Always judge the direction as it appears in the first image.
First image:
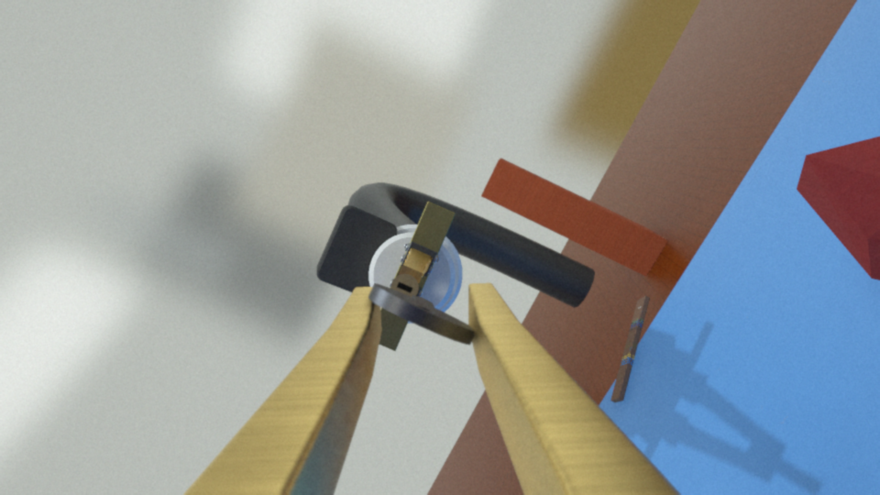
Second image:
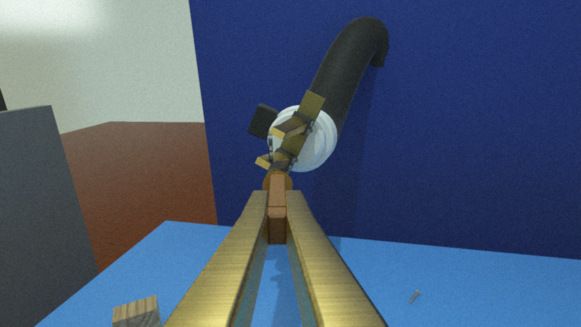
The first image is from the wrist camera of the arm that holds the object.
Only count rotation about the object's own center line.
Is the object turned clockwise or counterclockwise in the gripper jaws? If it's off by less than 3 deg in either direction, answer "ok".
clockwise

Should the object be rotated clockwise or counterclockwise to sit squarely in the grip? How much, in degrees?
counterclockwise, 27 deg
